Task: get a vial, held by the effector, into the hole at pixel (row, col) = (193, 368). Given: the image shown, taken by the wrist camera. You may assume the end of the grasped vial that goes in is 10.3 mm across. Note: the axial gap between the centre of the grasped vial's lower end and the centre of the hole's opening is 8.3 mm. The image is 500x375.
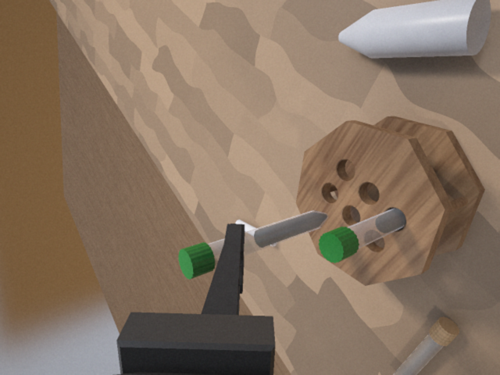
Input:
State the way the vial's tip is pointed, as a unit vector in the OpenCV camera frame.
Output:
[0.79, -0.18, 0.59]

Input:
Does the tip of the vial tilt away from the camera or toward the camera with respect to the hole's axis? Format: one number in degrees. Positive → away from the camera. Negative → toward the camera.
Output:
-1

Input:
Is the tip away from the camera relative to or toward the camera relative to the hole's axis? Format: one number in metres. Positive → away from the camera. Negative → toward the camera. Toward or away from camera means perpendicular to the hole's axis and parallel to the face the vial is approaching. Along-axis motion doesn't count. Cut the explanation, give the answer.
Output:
0.0249

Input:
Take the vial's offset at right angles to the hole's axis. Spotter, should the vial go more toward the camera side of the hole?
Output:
Yes

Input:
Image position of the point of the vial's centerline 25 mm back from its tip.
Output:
(295, 226)

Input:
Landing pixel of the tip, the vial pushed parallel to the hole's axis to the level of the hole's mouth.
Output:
(336, 212)

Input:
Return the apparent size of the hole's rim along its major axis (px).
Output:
23

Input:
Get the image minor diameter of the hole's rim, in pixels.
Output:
19

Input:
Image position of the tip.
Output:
(326, 215)
